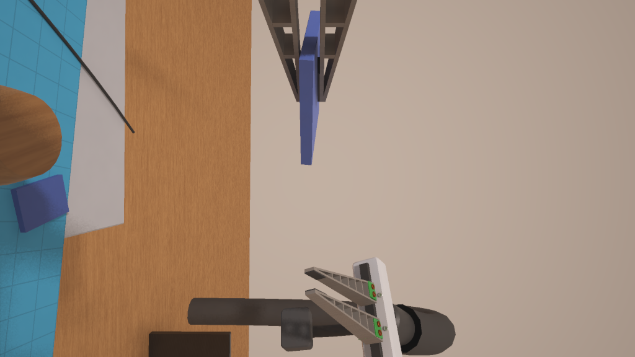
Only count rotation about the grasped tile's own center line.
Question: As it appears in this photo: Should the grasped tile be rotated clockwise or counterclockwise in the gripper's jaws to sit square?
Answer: Counterclockwise
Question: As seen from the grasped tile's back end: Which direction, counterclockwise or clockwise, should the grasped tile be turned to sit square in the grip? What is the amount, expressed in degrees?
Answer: Counterclockwise, 5 deg
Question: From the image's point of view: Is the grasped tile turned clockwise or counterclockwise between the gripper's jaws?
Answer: Clockwise
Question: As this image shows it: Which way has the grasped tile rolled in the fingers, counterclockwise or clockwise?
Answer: Clockwise
